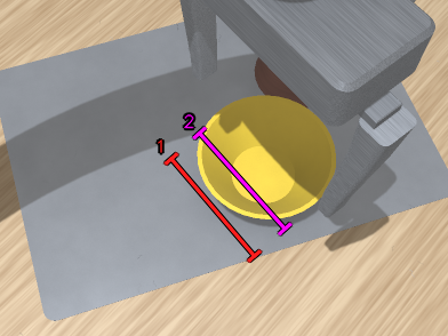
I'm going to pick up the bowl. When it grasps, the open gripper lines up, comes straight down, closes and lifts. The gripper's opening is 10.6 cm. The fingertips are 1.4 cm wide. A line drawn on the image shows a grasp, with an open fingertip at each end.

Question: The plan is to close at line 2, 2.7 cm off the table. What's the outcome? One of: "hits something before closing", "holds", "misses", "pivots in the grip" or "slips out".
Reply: holds
